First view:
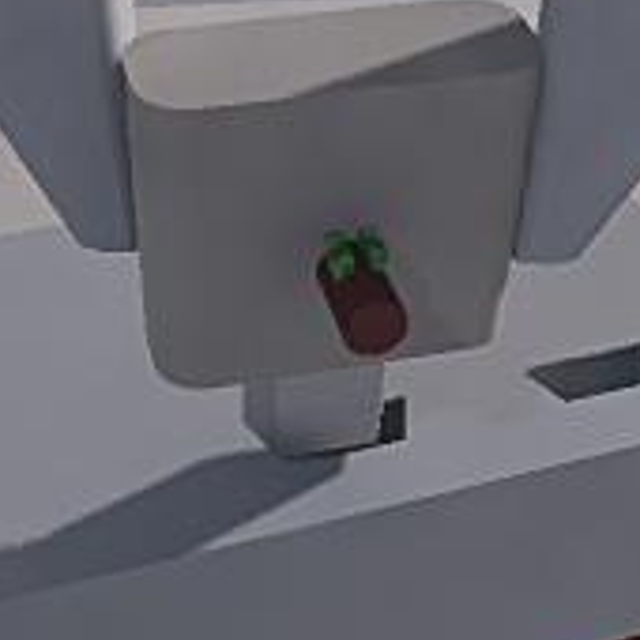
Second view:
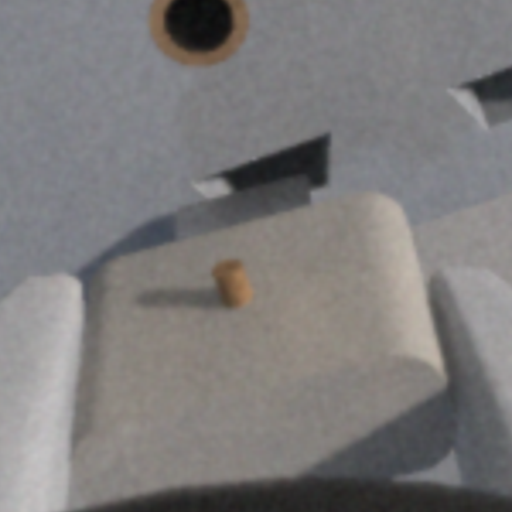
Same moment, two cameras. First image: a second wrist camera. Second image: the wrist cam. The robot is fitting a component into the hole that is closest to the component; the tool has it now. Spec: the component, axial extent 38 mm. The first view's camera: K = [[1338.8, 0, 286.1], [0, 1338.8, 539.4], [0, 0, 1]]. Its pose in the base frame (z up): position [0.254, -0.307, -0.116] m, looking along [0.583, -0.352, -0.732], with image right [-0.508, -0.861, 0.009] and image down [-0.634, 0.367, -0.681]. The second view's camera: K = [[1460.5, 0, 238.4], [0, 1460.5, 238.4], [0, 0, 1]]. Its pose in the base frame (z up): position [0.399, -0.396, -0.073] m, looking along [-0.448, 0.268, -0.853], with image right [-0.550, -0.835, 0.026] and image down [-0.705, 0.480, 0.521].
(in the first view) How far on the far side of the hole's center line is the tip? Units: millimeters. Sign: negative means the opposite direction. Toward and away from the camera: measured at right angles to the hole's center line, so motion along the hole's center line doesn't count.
-2.3

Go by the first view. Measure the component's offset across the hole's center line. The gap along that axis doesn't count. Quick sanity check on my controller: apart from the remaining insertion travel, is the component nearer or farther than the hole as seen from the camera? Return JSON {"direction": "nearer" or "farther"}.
{"direction": "nearer"}

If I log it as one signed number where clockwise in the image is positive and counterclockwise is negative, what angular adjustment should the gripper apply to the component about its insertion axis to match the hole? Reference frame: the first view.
-5°

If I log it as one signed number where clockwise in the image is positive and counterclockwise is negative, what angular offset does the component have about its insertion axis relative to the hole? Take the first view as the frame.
5°

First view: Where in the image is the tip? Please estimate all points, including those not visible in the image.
x=320, y=433

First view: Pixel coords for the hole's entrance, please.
x=344, y=430

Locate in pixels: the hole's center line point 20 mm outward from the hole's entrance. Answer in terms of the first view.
x=353, y=259

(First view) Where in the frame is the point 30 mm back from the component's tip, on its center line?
x=330, y=151

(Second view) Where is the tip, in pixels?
x=248, y=209

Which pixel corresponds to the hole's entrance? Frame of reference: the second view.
x=270, y=181

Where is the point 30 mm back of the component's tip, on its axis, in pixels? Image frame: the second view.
x=259, y=387

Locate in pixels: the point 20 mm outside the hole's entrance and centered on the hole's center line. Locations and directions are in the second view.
x=280, y=288

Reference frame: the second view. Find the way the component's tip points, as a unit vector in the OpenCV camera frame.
[-0.03, -0.52, 0.85]

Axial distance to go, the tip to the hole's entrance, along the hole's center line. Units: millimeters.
1.7 mm

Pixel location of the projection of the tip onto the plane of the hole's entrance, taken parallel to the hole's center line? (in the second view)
x=248, y=201

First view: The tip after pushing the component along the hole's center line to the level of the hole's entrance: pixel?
x=319, y=446

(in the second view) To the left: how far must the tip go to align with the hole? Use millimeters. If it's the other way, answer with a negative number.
-2.5

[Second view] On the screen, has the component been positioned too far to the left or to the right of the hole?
It has been positioned too far to the left.
